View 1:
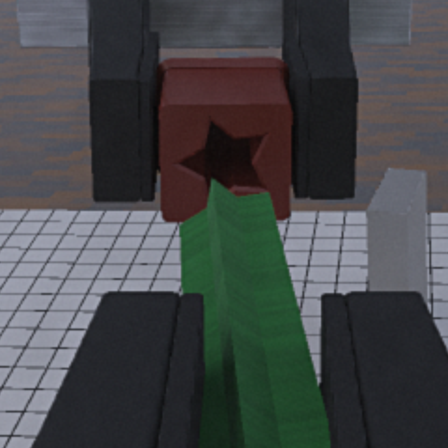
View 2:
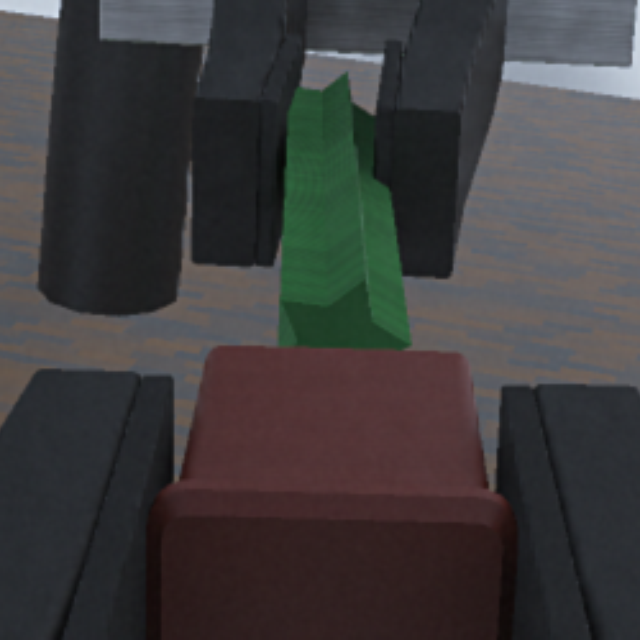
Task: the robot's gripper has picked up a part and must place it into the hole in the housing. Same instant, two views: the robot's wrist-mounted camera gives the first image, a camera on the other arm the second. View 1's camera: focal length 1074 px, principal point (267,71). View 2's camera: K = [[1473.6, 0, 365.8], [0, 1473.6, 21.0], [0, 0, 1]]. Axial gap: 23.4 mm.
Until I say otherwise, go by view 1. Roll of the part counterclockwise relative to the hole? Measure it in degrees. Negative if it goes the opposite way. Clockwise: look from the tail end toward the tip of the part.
2
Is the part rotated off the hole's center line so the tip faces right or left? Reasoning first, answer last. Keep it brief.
Tip at (229,222)
50 mm back along its center line: (257,410)
If it were straight, that would be at (241,417)
The difference has a component of 16.8 px right
At about 9.57 px/mm, that's 16.8 / 9.57 = 1.8 mm
Its tail end leans asin(1.8 / 50) = 2° that way, so its tip points left
So: left
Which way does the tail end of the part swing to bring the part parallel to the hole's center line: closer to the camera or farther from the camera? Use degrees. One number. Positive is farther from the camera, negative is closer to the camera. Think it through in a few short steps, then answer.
Tip at (229,222)
50 mm back along its center line: (257,410)
If it were straight, that would be at (241,417)
The difference has a component of 5.1 px closer to the camera
At about 8.34 px/mm, that's 5.1 / 8.34 = 0.6 mm
Its tail end leans asin(0.6 / 50) = 1° that way, so its tip points farther from the camera
So: 1
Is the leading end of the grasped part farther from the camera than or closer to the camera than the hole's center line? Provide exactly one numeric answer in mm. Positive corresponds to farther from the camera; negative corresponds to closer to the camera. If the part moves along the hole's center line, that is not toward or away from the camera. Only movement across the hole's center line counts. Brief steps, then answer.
View 1: tip at (229,222), hole at (225,164)
View 2: tip at (338,342), hole at (334,463)
Let g be the gap along the axis, d the offset away from view 1's camera, and s the offset to the right in view 1
s ≈ 0.0 mm
In view 1 it looks 8.6 mm out along the axis: 0.36 g + 0.93 d = 8.6
In view 2 it looks 11.7 mm out along the axis: 0.51 g - 0.86 d + 0.05 s = 11.7
Solving: g = 23.3 mm, d = 0.2 mm
So: 0.2
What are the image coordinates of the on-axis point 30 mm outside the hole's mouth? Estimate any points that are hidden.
(230,238)
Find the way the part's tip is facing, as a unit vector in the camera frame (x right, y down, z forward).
[-0.09, -0.26, 0.96]
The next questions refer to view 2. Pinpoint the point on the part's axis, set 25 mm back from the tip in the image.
(334,243)
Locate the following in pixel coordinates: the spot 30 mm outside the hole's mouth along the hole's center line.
(339,311)
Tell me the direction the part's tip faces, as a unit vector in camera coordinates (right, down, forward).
[0.04, 0.25, -0.97]
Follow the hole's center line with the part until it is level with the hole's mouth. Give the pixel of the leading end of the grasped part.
(334,466)
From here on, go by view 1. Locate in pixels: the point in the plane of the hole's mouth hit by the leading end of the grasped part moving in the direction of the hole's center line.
(226,165)
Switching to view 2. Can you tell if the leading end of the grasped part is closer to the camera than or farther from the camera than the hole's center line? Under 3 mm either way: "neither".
neither
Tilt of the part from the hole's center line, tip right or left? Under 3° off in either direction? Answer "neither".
neither
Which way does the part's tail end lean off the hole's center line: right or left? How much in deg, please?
2° left
